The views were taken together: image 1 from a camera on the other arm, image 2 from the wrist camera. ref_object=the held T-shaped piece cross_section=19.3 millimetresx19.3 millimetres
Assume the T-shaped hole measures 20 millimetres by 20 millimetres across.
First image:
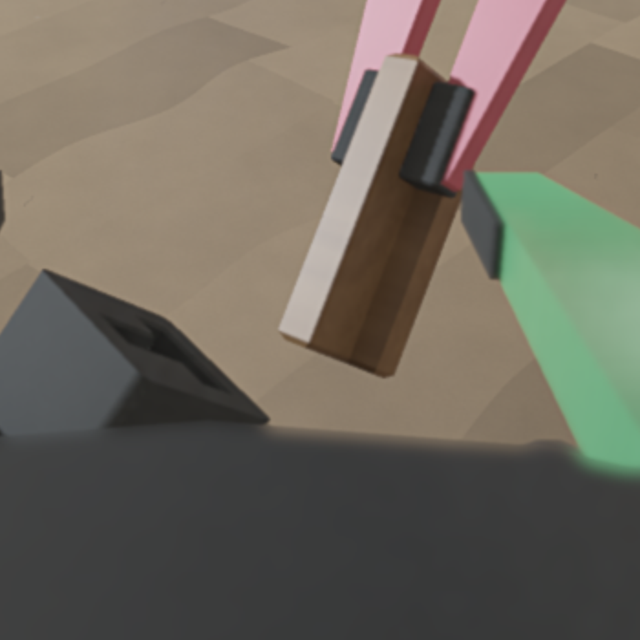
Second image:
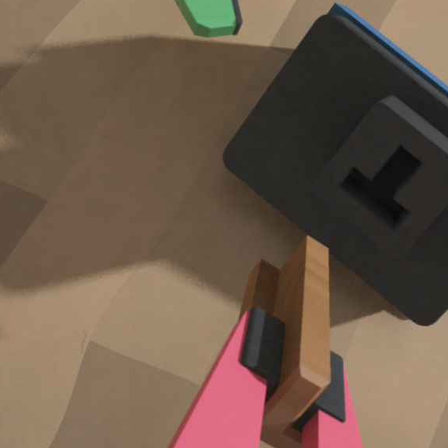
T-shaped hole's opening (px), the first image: (157, 344)
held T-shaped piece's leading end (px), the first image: (321, 354)
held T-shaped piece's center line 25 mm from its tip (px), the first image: (371, 223)
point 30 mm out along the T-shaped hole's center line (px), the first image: (260, 191)
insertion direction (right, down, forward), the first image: [-0.56, 0.83, 0.09]
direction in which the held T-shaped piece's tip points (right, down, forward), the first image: [-0.37, 0.93, -0.07]
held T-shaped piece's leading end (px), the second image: (297, 265)
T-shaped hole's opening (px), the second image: (388, 181)
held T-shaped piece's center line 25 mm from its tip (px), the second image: (293, 318)
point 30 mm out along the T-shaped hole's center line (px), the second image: (371, 212)
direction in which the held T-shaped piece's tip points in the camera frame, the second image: [0.00, -0.34, 0.94]
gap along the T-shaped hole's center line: 0.0107 m
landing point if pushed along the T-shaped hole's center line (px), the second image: (307, 251)
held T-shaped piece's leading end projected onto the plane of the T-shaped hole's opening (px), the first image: (287, 402)
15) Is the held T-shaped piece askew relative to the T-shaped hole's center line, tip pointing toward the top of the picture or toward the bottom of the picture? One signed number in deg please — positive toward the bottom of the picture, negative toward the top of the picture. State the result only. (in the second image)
-8
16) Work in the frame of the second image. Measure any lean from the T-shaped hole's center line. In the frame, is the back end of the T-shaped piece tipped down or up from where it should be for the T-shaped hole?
down
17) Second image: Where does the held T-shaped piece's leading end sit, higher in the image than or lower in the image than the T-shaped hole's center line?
lower
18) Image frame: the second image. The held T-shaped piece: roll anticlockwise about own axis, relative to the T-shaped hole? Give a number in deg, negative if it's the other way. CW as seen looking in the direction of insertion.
1
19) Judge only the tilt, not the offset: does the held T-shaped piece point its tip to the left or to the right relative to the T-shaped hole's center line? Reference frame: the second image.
left
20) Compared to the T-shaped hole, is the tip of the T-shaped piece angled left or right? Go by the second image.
Left.
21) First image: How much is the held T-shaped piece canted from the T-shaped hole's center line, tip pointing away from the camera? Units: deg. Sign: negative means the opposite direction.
-9
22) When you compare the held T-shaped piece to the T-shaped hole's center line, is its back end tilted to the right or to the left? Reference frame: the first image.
left
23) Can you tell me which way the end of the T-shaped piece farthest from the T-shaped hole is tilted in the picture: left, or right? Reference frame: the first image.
Left
